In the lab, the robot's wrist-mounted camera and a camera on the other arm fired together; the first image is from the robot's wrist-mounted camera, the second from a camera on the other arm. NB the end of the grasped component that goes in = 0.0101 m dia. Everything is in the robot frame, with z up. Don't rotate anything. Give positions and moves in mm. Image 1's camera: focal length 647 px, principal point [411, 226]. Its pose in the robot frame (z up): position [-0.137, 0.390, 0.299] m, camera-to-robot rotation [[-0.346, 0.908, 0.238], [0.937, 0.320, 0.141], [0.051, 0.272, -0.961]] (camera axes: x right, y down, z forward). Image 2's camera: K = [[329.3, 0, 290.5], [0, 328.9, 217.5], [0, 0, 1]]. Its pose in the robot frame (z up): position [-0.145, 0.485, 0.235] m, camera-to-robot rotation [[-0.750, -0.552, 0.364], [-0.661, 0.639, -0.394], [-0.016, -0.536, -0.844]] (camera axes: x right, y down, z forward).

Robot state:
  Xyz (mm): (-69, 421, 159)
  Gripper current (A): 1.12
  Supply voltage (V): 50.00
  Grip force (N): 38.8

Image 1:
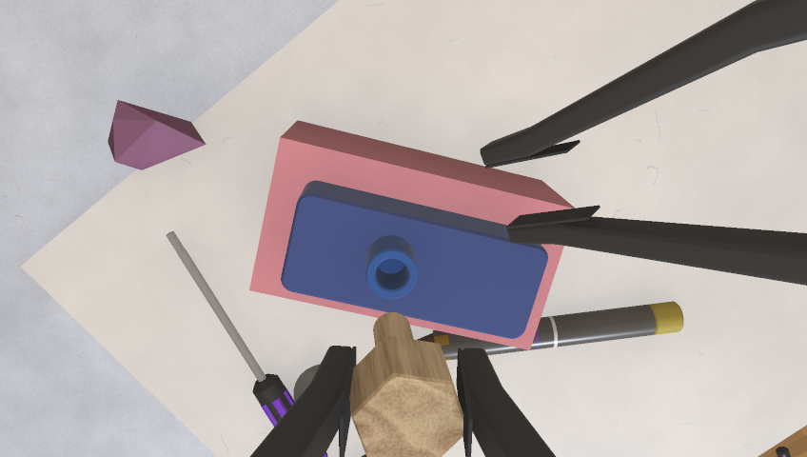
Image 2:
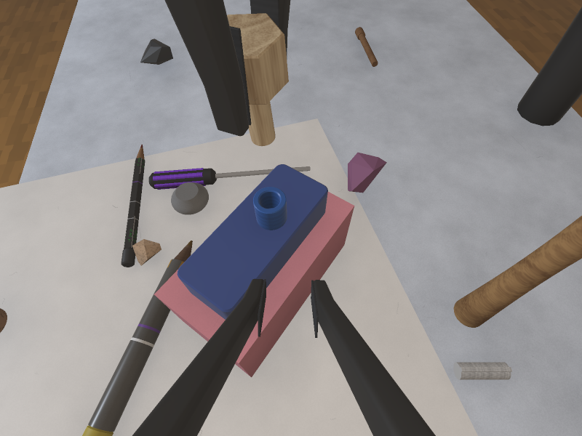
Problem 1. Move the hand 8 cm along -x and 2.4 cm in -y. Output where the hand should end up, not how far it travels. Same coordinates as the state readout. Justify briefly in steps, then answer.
Now at (-69, 421, 159)
Move by (-80, -24, 0)
x: -69 - 80 = -149
y: 421 - 24 = 397
z: 159 + 0 = 159
So: (-149, 397, 159)

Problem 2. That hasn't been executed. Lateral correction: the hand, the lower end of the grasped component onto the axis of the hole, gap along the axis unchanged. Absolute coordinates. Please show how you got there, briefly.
Now at (-69, 421, 159)
Move by (0, 1, 0)
x: -69 + 0 = -69
y: 421 + 1 = 422
z: 159 + 0 = 159
So: (-69, 422, 159)
